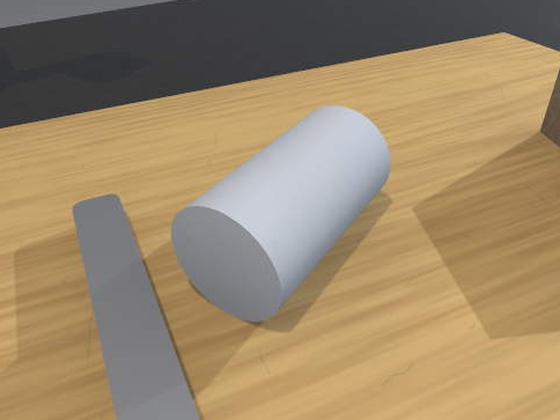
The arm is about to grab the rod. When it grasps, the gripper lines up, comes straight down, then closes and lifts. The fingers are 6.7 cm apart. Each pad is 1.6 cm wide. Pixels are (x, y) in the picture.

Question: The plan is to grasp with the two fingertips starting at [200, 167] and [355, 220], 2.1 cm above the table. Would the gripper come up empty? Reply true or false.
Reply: false
